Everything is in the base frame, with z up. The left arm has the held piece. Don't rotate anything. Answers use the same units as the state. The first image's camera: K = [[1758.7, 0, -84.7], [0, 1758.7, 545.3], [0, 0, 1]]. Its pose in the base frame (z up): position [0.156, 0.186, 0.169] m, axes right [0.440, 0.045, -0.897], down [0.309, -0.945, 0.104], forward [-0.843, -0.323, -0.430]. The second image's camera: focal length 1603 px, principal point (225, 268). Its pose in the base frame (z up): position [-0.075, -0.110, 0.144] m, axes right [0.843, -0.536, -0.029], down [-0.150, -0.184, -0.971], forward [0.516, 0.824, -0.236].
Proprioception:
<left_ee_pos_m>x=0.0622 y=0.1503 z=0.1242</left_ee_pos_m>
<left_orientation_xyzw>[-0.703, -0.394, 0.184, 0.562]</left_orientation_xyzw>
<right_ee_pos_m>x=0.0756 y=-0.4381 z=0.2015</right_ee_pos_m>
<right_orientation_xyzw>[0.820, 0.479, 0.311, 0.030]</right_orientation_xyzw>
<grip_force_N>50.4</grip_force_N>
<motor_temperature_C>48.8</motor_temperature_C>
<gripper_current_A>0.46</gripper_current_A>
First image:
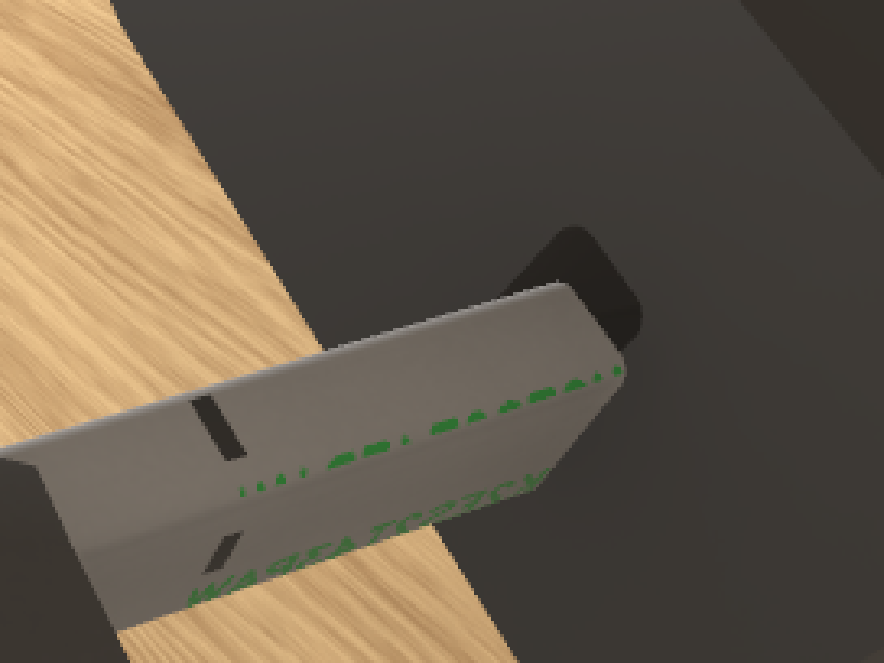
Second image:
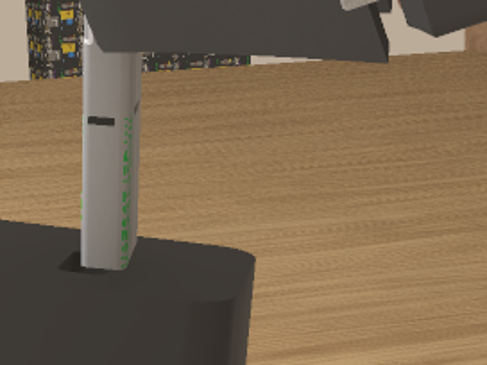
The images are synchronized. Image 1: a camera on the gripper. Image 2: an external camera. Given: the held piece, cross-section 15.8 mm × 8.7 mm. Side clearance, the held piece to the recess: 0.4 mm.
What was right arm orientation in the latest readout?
[0.820, 0.479, 0.311, 0.030]

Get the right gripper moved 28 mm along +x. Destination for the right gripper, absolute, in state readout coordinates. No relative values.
x=0.1036 y=-0.4381 z=0.2015
